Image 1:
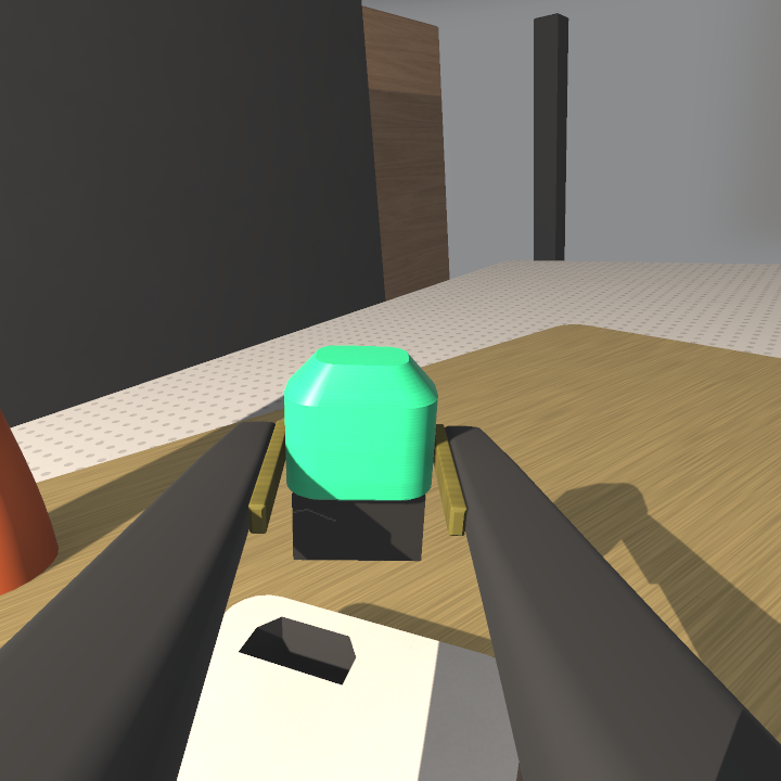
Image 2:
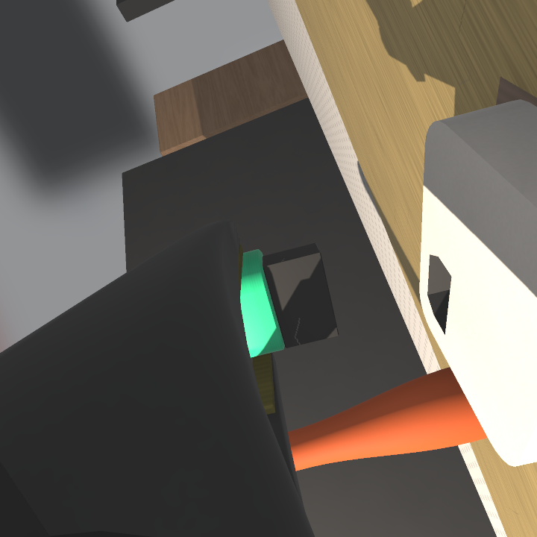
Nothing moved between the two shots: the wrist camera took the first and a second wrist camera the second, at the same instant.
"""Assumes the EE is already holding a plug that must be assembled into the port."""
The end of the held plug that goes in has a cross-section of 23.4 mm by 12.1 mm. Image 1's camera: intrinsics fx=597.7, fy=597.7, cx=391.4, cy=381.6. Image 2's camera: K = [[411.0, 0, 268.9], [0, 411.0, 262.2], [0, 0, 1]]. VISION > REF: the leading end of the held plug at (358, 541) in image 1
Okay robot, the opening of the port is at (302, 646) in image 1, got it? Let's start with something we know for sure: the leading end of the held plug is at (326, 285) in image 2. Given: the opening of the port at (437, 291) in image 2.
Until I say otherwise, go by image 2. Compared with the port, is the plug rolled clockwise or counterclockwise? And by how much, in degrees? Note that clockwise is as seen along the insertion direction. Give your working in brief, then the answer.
Across its tip, its midline runs from (316, 244) to (334, 323)
Matched to the port, that would run from (320, 252) to (331, 314)
So it's rolled about 21° counterclockwise
So: counterclockwise, 21 degrees
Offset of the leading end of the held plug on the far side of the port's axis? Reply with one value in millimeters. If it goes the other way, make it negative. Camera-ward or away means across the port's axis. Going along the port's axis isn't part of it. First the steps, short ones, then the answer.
Image 2: tip at (326, 285), port at (437, 291)
Image 1: tip at (358, 541), port at (302, 646)
Let g be the gap along the axis, d the offset away from image 2's camera, and s the offset downward in image 2
s ≈ -8.4 mm
In image 2 it looks 25.5 mm out along the axis: 0.95 g + 0.3 d + 0.01 s = 25.5
In image 1 it looks 17.7 mm out along the axis: 0.71 g + 0.65 d - 0.26 s = 17.7
Solving: g = 29.6 mm, d = -8.5 mm
So: -8.5
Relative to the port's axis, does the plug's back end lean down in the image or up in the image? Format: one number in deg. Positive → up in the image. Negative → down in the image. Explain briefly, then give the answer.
Tip at (326, 285)
20 mm back along its center line: (251, 303)
If it were straight, that would be at (251, 303)
The difference has a component of 0.0 px up in the image
At about 3.83 px/mm, that's 0.0 / 3.83 = 0.0 mm
Its back end leans asin(0.0 / 20) = 0° that way
So: 0
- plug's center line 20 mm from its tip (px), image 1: (360, 448)
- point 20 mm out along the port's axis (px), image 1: (301, 569)
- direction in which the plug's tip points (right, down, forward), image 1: [-0.04, 0.93, 0.36]
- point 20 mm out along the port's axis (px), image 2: (365, 308)
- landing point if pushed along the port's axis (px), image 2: (438, 257)
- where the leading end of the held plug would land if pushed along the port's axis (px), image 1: (355, 658)
